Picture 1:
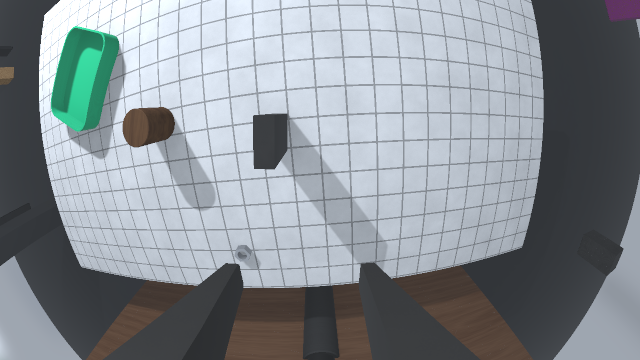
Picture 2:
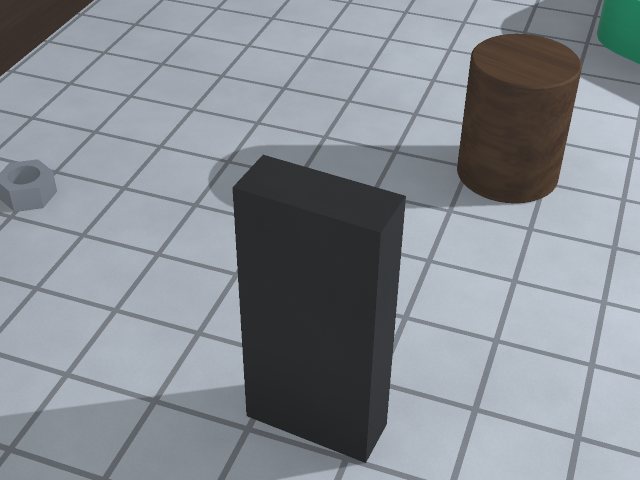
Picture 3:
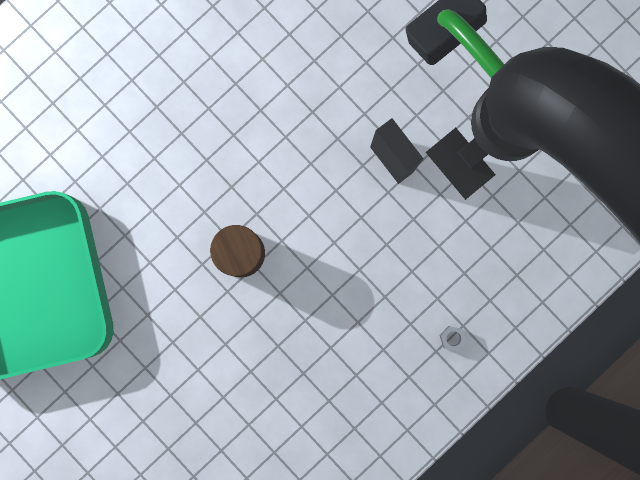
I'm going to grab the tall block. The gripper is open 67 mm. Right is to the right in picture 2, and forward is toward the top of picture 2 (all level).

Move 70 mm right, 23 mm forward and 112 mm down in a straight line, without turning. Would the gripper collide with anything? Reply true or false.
false
